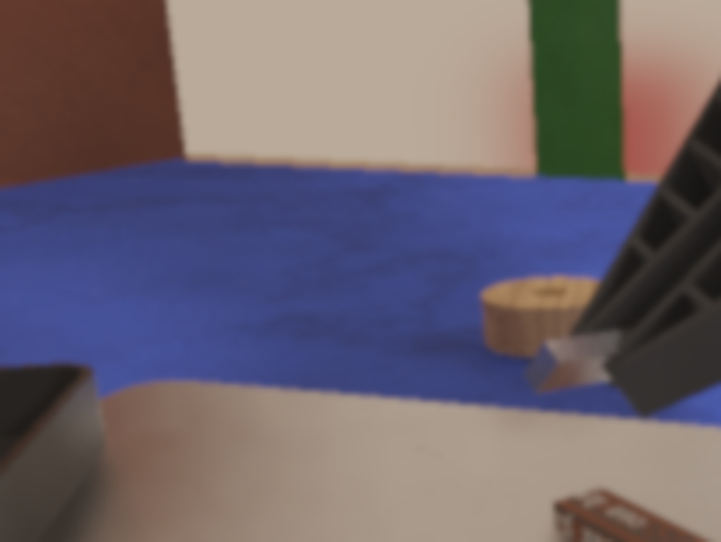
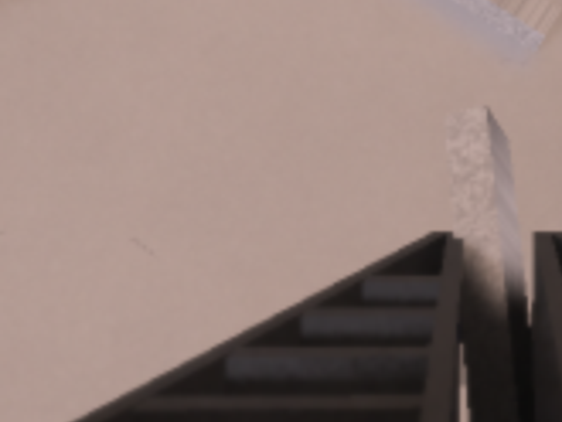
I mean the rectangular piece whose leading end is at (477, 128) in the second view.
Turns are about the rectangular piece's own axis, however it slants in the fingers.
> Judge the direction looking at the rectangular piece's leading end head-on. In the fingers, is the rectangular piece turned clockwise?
Yes

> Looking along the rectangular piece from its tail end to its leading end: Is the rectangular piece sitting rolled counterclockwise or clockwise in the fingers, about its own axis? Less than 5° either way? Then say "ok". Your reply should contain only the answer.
Counterclockwise

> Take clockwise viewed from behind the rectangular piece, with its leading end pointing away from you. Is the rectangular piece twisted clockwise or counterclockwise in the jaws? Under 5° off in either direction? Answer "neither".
Counterclockwise
